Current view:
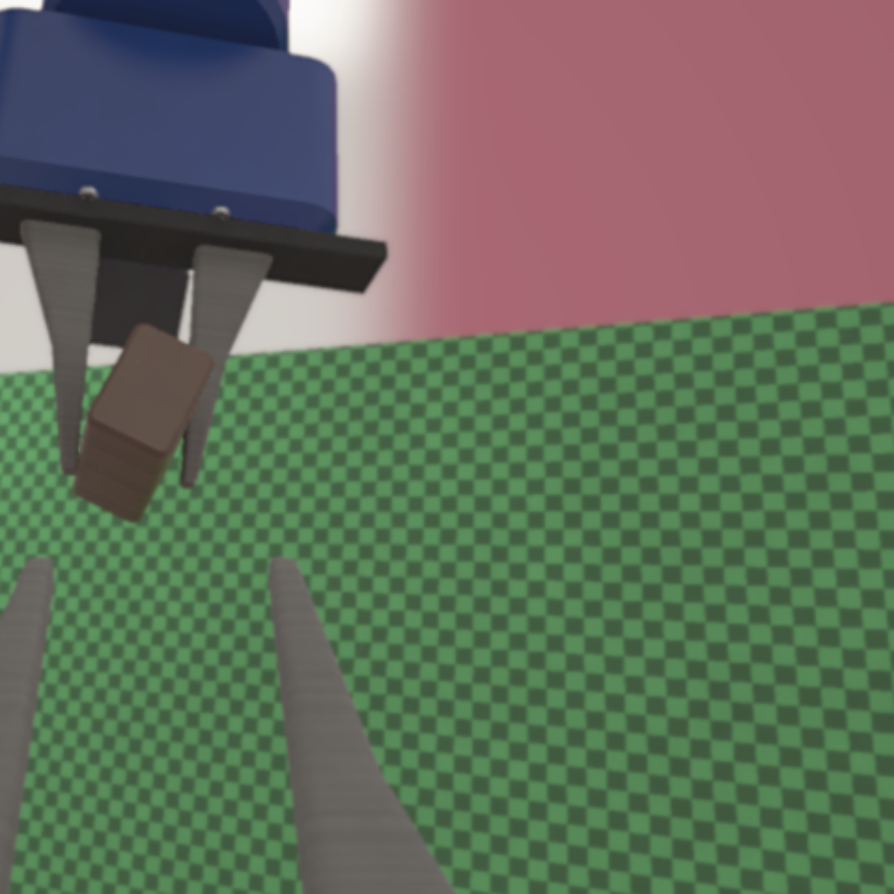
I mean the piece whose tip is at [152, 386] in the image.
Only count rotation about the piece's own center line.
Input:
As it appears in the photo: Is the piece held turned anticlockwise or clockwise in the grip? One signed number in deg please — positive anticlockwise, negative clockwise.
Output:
-21
